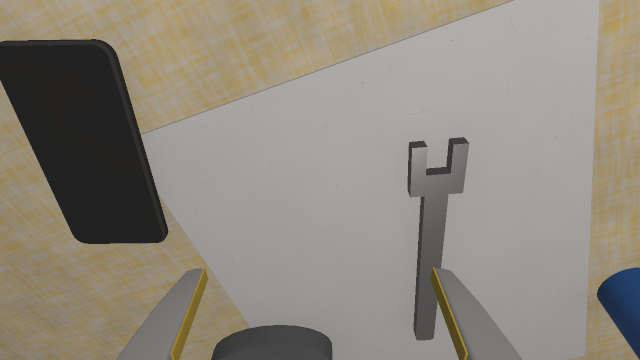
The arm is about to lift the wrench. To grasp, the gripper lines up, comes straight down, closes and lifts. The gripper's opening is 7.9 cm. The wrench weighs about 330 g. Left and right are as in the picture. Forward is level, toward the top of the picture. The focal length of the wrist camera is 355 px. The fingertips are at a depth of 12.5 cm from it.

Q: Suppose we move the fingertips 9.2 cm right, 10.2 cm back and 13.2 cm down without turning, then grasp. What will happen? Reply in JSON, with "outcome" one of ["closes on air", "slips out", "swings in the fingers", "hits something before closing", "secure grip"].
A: {"outcome": "secure grip"}
